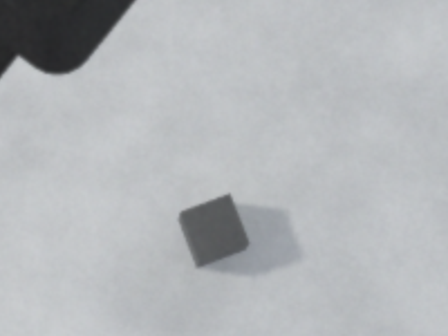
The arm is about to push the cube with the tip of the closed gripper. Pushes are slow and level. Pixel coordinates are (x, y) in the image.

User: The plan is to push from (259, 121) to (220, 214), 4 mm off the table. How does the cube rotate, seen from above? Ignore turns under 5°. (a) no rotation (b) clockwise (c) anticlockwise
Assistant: a
